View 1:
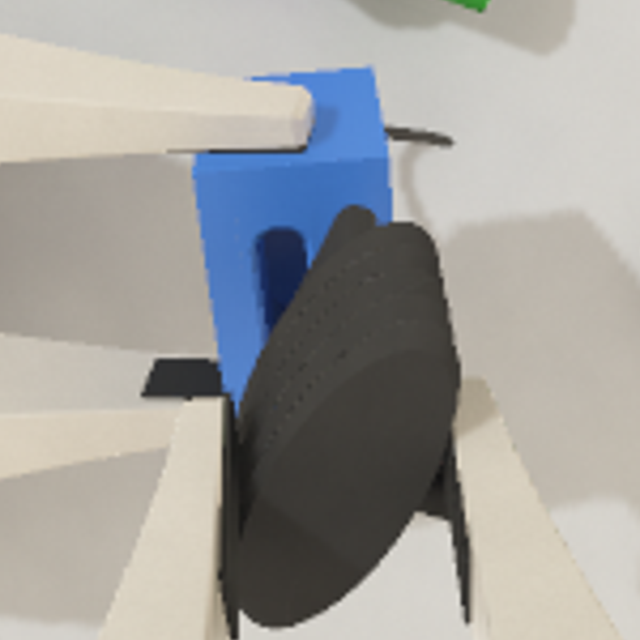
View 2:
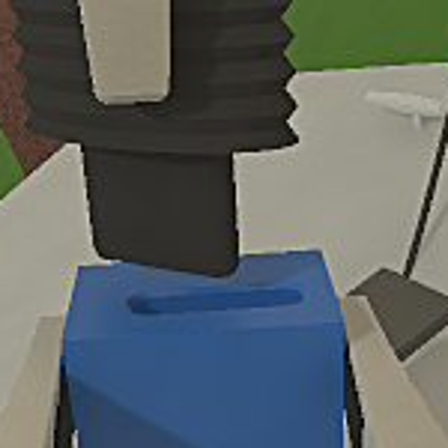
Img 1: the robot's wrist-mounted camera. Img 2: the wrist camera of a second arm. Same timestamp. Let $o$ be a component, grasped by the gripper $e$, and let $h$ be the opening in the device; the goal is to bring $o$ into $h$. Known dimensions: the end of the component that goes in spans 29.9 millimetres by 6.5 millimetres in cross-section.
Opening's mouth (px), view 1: [288, 313]
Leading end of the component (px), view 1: [324, 280]
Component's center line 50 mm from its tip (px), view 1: [338, 495]
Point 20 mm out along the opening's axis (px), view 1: [291, 388]
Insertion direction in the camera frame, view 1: [-0.06, -0.56, 0.83]
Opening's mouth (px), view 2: [216, 297]
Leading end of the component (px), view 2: [165, 261]
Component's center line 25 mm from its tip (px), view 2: [152, 131]
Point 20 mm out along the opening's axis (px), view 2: [209, 193]
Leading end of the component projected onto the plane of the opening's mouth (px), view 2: [167, 285]
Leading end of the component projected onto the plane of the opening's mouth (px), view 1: [323, 262]

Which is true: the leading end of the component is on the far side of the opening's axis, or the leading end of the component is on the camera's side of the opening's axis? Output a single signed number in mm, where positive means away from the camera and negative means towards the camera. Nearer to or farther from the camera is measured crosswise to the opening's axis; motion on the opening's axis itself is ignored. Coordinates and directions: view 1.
-9.2

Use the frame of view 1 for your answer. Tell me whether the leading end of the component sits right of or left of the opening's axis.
Right

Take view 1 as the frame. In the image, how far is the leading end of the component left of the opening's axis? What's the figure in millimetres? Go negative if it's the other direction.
-6.1

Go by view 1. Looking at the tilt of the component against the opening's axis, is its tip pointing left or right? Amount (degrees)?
Right, 1 deg

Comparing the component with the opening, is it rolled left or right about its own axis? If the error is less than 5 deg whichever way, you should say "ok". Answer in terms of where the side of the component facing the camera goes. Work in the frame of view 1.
Right

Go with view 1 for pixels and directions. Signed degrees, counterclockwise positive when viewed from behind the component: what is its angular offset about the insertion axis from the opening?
-28

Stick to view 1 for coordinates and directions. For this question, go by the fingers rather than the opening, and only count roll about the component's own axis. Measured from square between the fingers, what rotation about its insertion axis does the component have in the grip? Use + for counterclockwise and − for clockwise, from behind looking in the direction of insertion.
-28°

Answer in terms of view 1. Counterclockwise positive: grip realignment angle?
+28°

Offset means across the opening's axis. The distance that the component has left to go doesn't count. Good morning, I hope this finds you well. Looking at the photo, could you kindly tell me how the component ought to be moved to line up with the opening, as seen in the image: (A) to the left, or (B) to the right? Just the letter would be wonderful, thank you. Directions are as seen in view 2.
B

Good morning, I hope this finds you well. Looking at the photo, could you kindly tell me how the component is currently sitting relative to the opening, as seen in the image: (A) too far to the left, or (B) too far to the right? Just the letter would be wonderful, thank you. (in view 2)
A

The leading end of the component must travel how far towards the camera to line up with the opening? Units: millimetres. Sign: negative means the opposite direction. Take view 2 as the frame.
+6.6
